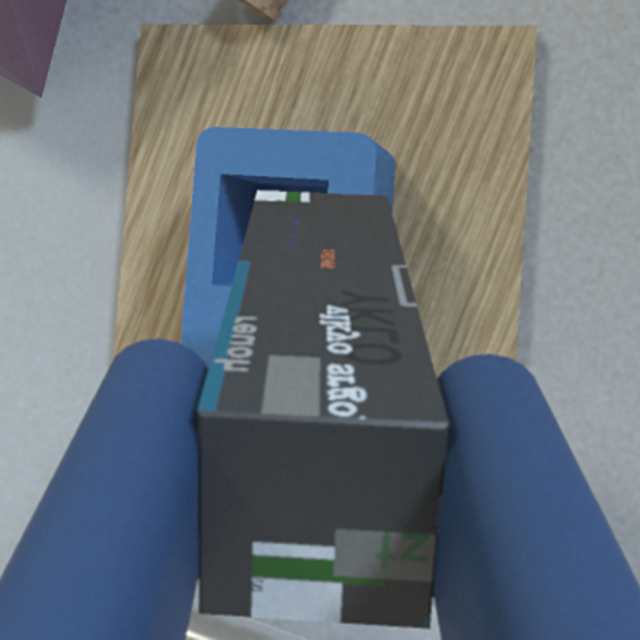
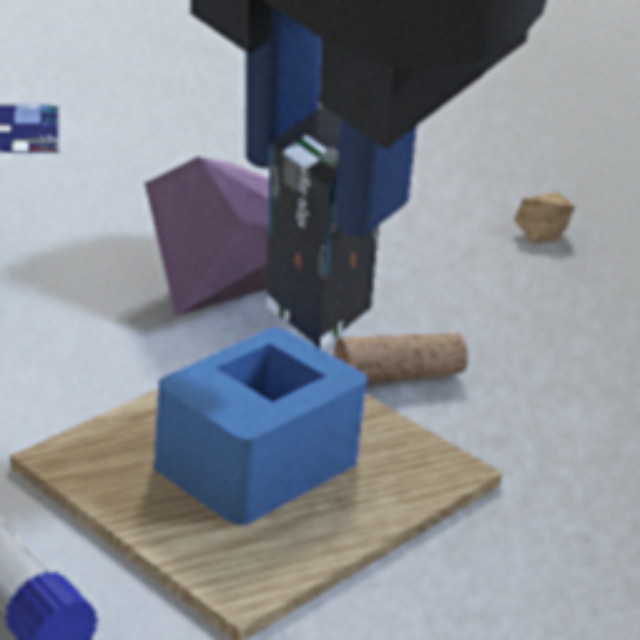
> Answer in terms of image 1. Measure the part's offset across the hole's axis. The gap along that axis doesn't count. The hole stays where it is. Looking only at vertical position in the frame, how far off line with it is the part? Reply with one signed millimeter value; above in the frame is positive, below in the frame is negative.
-4 mm
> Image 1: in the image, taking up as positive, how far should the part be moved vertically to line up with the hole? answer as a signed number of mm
+4 mm
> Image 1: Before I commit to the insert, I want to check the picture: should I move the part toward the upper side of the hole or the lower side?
Move it toward the upper side in the picture.
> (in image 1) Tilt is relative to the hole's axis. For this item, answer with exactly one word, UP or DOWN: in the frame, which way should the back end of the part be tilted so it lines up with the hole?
UP
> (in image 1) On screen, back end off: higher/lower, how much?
Lower, 20°
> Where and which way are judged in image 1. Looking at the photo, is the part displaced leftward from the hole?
No
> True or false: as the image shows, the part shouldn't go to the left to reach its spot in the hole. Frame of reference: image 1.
False
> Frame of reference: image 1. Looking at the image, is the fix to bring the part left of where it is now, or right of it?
The fix is to bring it left.
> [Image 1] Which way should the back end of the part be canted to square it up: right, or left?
It should be canted left.
